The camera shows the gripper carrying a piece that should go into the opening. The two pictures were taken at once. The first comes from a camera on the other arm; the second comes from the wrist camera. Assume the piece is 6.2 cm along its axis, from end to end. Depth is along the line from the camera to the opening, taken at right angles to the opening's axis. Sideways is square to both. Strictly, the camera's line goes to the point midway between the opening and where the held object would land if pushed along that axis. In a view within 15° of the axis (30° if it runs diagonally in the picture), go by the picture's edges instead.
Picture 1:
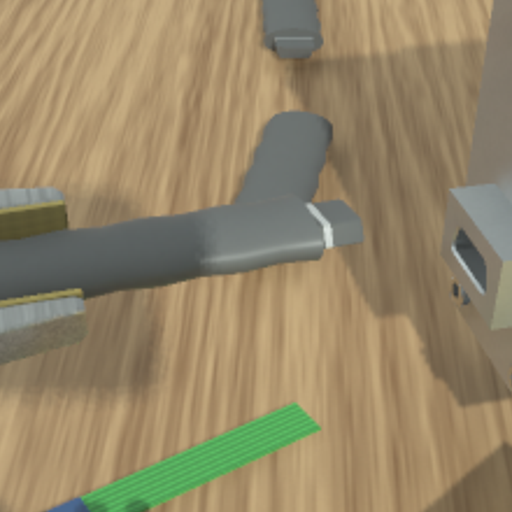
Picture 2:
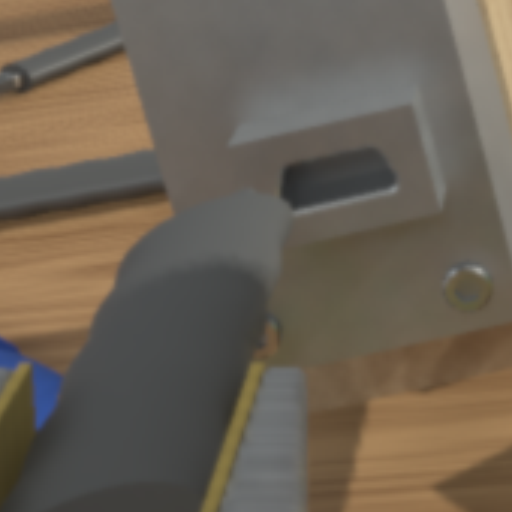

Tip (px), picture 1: (351, 218)
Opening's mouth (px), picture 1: (469, 257)
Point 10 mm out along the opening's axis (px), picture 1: (408, 265)
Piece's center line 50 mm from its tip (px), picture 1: (25, 272)
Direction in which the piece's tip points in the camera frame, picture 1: [0.96, -0.17, 0.24]
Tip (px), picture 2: (216, 219)
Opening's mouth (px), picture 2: (334, 179)
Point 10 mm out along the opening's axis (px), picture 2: (322, 212)
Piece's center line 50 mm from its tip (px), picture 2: (121, 465)
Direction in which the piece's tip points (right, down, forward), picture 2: [-0.04, -0.18, 0.98]
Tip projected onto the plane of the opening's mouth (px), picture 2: (244, 165)
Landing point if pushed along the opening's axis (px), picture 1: (450, 206)
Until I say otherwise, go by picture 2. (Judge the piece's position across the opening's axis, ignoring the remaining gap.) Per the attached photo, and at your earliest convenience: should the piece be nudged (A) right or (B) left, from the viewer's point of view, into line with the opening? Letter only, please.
A
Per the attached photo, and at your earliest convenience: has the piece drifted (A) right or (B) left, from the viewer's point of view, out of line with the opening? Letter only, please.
B
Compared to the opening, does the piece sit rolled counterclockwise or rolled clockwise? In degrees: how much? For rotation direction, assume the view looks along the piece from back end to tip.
Counterclockwise, 11°
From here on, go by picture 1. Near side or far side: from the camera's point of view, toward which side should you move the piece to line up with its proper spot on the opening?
Near side
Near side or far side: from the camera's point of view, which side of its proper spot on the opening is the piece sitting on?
Far side
